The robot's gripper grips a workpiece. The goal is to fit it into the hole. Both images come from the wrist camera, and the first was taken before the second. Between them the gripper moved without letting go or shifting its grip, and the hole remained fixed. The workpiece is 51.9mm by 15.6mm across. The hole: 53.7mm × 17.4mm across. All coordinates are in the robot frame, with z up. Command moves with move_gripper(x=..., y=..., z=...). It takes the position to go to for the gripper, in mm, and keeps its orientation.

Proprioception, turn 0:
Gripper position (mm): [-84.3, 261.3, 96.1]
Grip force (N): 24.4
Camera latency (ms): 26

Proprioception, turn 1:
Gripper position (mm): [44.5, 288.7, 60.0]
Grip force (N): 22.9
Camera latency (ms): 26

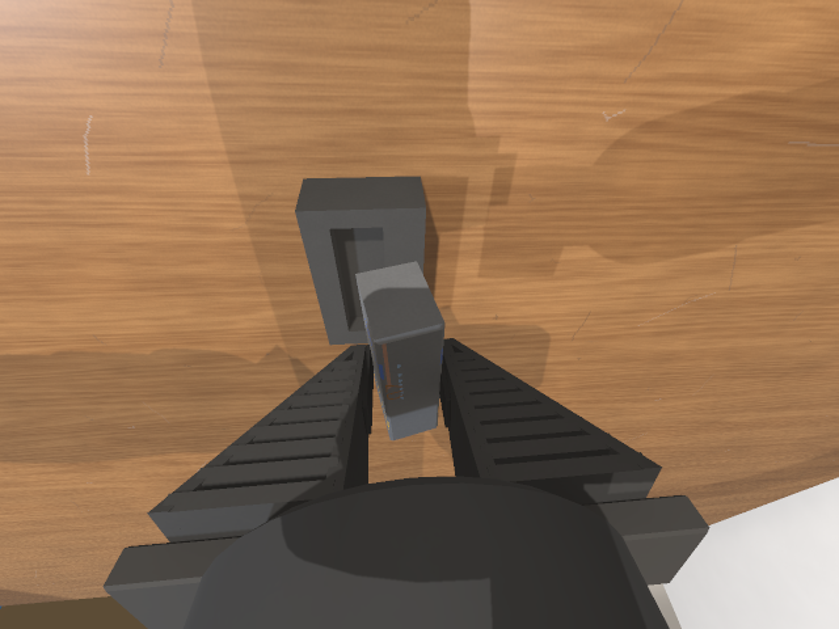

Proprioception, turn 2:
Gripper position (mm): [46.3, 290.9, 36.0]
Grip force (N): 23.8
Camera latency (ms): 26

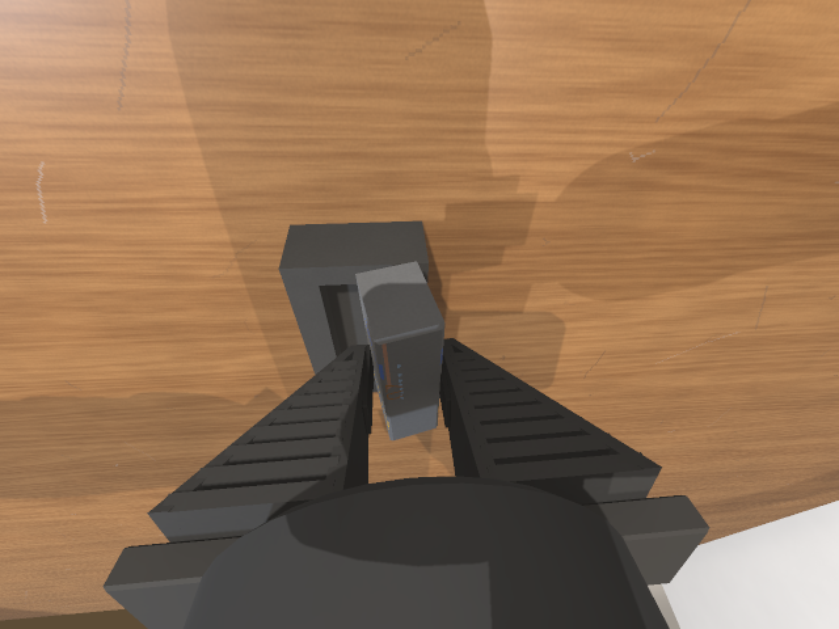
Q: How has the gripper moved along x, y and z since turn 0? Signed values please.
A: [130.6, 29.6, -60.1]

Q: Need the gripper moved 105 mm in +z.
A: move_gripper(x=46.3, y=290.9, z=141.0)
